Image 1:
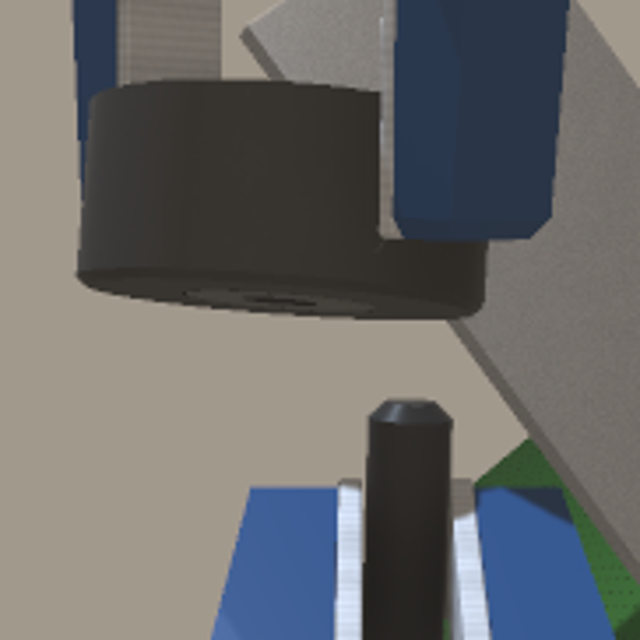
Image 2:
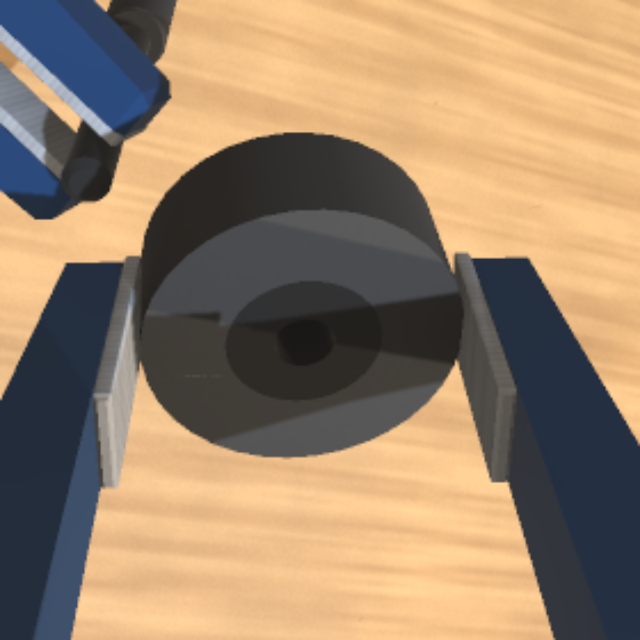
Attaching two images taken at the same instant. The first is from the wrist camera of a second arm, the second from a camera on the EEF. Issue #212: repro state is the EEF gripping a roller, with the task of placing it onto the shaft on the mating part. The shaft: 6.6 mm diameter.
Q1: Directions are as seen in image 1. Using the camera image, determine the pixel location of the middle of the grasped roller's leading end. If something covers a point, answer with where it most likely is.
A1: (280, 301)
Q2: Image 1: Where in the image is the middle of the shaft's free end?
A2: (411, 401)
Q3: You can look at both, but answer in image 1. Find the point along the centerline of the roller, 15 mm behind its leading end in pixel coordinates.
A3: (292, 139)
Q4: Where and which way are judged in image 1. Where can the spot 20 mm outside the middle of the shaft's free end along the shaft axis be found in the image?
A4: (420, 141)
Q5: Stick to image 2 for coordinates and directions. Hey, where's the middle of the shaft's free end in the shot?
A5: (85, 184)
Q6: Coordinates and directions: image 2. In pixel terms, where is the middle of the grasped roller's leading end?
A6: (289, 254)
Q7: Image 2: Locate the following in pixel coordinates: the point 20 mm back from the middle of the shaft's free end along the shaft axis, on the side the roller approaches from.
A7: (58, 266)
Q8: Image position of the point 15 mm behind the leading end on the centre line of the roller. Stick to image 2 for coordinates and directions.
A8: (302, 334)
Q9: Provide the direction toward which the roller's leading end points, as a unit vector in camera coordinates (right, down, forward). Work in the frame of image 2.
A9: [-0.11, -0.51, 0.85]
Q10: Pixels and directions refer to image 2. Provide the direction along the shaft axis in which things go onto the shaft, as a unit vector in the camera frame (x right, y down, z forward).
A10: [-0.03, -0.40, 0.91]
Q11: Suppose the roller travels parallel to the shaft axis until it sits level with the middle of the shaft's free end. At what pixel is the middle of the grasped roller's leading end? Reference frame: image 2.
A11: (288, 231)
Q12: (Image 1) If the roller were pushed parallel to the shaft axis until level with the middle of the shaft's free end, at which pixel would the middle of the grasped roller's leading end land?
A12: (278, 364)
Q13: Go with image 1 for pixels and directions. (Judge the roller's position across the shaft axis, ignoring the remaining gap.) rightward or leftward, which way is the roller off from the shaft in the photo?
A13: leftward
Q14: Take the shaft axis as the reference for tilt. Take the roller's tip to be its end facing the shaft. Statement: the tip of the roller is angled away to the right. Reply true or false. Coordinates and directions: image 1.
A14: false
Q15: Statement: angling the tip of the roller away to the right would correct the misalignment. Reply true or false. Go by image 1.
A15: true
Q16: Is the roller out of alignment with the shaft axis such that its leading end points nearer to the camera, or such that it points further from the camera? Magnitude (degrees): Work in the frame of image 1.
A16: Nearer, 8.3°
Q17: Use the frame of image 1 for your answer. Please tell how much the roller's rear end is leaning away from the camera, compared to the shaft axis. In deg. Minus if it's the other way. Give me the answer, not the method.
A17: +8.3
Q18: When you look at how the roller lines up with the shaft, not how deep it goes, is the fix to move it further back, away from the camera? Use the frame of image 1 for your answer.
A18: No
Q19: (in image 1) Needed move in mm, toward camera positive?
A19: 24.6 mm
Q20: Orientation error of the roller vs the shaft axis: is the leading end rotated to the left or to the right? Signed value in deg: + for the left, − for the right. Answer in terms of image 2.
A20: +5.9
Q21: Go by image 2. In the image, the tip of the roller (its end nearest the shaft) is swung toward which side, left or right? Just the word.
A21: left
